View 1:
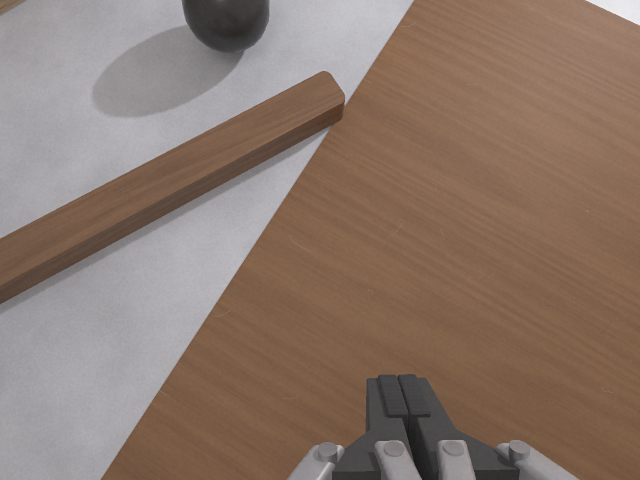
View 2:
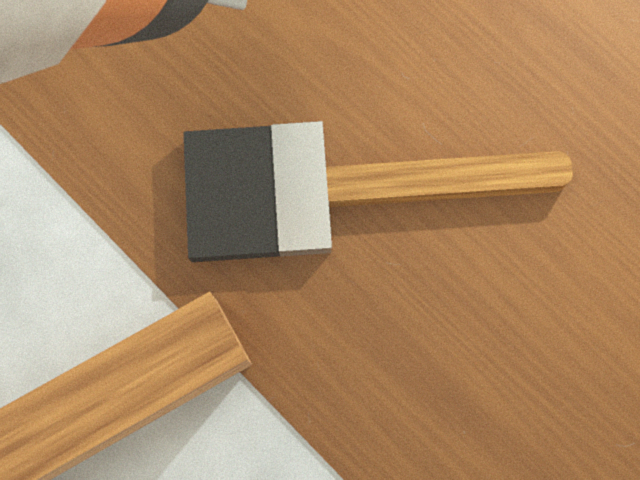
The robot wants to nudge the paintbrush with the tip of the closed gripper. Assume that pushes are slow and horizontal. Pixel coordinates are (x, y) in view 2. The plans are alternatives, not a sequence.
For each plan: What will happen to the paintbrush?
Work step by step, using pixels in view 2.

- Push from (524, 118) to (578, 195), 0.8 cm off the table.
Center of mass: (324, 187)
Looking along the push, its line passes 10.7 cm left of the center of mass.
Pushing on the left turns it clockwise.
Answer: It slides, and turns clockwise by about 15° (seen from above).

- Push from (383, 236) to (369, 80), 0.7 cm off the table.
Center of mass: (324, 187)
Looking along the push, its line passes 2.8 cm right of the center of mass.
Pushing on the right turns it counterclockwise.
Answer: It slides, and turns counterclockwise by about 45° (seen from above).
